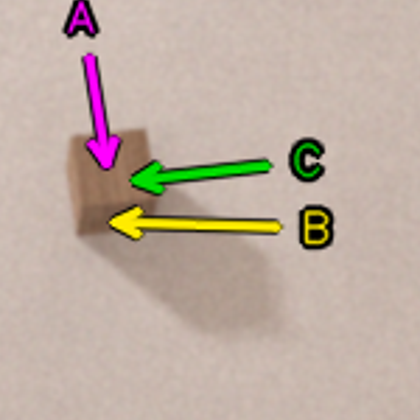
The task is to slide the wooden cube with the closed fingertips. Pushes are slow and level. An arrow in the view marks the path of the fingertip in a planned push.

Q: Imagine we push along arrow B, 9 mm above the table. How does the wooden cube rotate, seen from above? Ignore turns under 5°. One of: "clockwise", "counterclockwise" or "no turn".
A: clockwise
